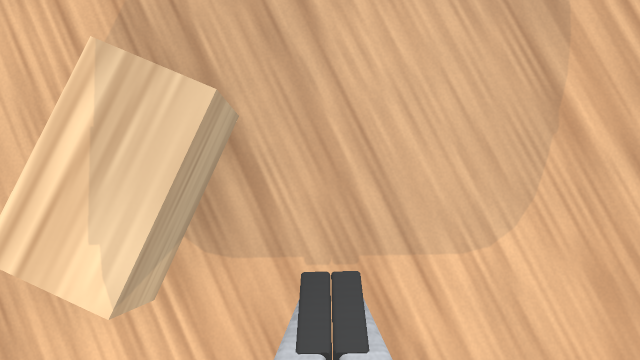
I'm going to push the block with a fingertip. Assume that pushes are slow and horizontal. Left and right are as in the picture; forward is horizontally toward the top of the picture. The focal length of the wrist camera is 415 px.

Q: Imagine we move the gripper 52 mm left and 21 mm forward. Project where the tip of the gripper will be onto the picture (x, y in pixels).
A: (116, 195)

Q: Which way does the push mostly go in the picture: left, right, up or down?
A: left

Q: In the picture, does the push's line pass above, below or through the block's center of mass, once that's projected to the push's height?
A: Below it

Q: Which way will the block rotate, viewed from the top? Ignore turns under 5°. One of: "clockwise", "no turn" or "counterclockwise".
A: clockwise

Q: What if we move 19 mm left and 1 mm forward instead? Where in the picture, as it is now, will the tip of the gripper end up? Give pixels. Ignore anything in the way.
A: (251, 277)
